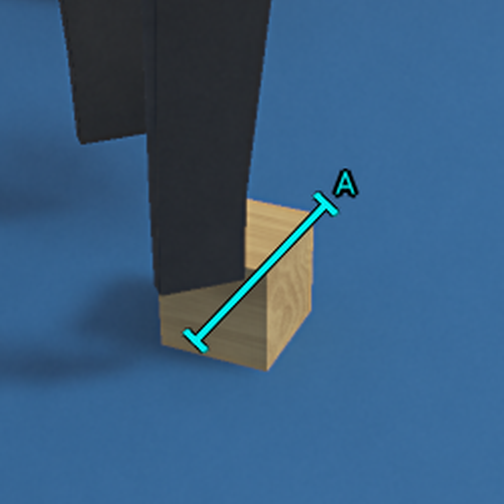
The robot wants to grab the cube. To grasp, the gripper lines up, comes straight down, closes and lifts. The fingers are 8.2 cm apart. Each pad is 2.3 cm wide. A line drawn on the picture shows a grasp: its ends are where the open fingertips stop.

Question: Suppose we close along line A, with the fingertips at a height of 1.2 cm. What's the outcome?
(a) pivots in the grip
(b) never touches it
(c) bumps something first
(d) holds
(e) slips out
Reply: d
